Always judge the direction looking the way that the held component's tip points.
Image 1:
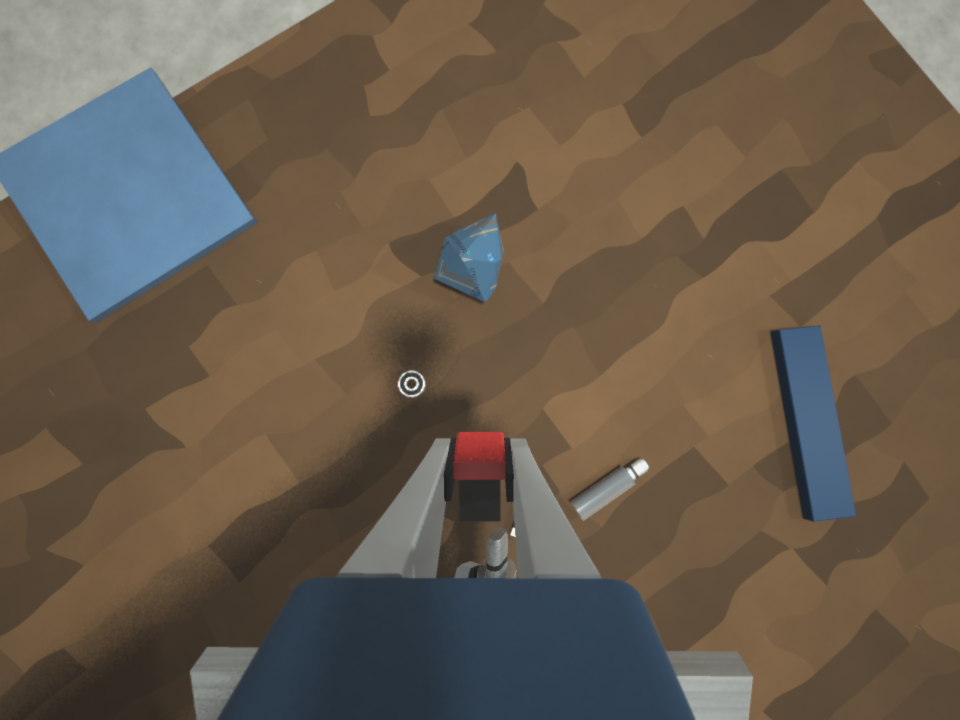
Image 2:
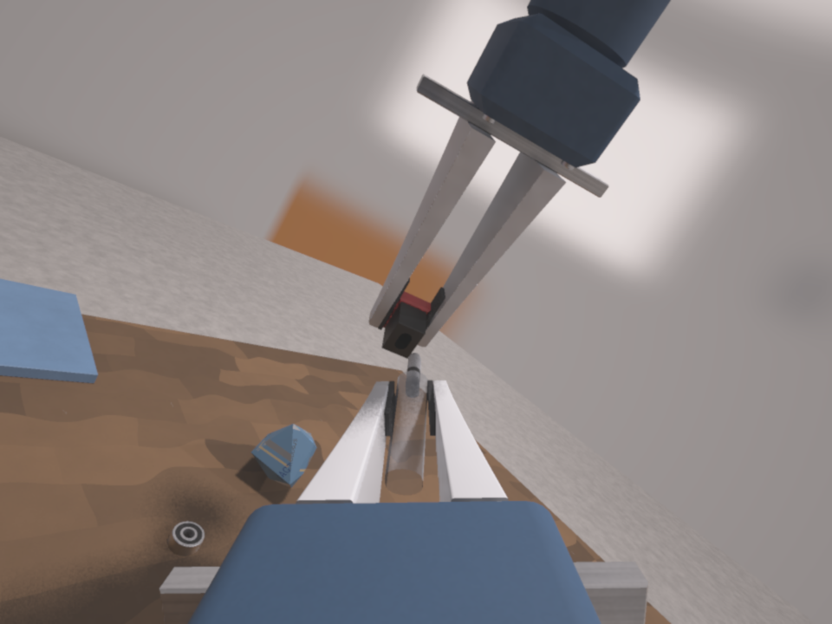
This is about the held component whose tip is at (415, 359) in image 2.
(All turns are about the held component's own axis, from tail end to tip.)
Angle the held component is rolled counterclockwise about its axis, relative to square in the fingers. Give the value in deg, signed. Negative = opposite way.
0
